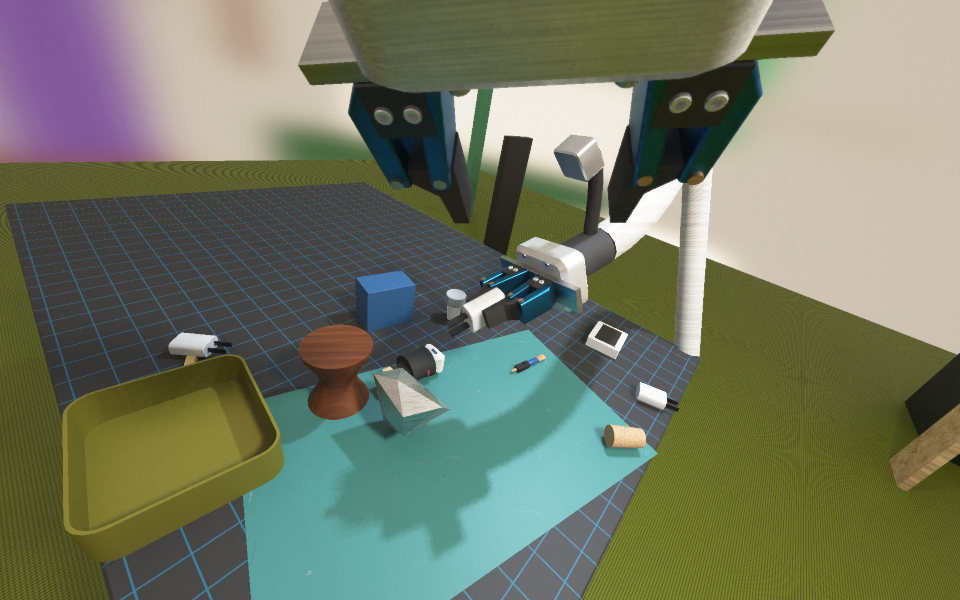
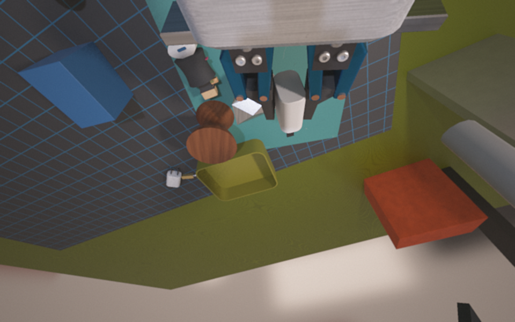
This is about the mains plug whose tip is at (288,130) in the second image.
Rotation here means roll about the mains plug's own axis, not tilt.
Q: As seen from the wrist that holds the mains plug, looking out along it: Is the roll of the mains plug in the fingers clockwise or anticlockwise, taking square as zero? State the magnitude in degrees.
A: 17 deg anticlockwise

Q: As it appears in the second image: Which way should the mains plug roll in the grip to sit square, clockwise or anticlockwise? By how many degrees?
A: 17 deg clockwise

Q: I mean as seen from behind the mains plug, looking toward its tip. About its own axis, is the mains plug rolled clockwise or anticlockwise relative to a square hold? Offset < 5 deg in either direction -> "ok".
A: anticlockwise
